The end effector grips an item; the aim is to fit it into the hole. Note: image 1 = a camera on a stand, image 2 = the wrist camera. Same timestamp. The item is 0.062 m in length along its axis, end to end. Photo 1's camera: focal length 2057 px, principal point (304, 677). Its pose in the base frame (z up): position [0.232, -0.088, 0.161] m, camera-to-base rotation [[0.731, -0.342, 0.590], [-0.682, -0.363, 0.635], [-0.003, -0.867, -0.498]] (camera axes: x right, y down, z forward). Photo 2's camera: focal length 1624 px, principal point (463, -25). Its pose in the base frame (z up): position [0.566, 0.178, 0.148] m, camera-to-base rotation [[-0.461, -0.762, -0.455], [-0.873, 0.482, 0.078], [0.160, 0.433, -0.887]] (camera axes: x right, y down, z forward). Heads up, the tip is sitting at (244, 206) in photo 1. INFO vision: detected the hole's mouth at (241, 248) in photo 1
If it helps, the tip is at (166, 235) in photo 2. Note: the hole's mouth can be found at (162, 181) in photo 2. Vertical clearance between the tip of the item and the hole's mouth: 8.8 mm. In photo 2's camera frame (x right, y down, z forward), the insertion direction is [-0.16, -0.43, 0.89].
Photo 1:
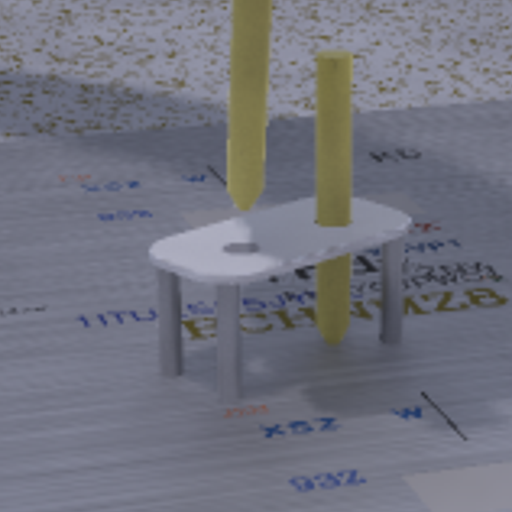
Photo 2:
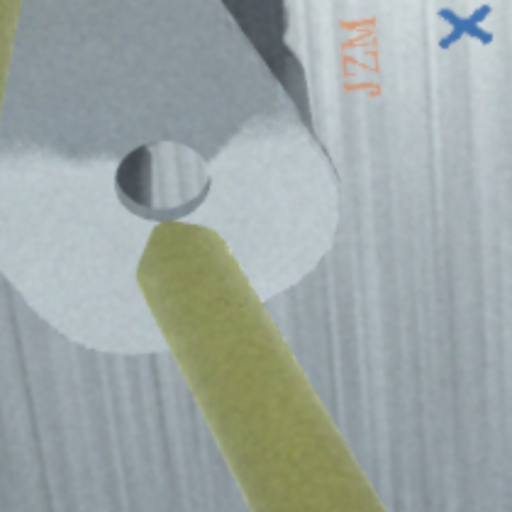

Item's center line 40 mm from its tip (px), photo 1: (251, 25)
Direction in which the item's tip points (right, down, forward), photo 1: [-0.06, 0.69, 0.73]
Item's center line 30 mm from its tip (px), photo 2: (299, 478)
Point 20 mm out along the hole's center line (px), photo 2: (161, 327)
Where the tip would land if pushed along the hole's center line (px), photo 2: (166, 176)
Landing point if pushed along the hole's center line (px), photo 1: (244, 248)
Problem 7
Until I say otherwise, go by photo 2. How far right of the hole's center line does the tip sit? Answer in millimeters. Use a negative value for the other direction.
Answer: 0
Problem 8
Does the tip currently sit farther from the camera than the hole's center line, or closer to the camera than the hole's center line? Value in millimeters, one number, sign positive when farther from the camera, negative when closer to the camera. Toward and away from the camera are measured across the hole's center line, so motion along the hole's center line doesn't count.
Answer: -1
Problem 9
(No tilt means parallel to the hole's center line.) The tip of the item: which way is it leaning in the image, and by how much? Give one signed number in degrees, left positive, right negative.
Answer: 17.0°
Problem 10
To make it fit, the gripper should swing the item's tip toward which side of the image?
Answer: Right
